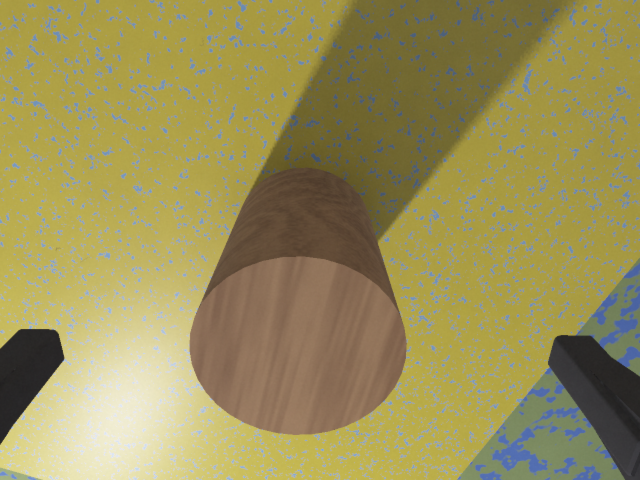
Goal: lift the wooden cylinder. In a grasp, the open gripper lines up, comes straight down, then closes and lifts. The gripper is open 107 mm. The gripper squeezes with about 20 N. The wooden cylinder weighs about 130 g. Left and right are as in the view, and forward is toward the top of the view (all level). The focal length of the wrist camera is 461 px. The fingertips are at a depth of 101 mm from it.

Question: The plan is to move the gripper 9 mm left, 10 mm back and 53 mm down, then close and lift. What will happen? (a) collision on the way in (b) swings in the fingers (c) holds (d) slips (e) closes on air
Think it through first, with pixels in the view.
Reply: Open fingertips: (120, 272) and (442, 277)
Their height above the table: 45 mm
Way in: clear.
The fingers overlap it by 37 mm from their tips.
Width at the pads: 56 mm
Once gripped, the pads press on it head-on.
Weight: about 130 g
Center of mass: (302, 279), 4 mm horizontally from the middle of where it's gripped
The pads can hold that.
Answer: c

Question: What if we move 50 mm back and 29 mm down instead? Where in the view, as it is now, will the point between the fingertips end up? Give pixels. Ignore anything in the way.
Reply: (311, 419)

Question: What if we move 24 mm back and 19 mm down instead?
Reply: (310, 376)
